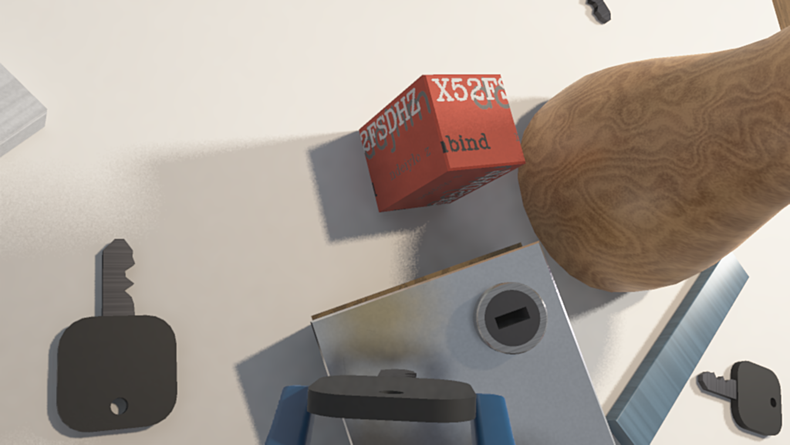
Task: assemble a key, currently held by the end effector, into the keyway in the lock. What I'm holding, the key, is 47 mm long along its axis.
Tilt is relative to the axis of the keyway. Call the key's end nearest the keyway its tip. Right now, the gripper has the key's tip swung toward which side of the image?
Right
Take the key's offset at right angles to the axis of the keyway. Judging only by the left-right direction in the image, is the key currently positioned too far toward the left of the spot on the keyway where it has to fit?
Yes
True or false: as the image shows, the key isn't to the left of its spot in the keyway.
False
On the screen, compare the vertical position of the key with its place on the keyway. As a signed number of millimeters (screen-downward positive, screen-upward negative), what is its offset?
+12.1 mm
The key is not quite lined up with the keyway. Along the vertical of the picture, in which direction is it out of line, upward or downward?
Downward
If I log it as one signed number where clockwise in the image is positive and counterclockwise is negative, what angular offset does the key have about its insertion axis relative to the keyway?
22°
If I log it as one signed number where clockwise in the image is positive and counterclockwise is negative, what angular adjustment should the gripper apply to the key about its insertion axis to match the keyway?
-22°
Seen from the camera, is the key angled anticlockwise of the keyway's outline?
No
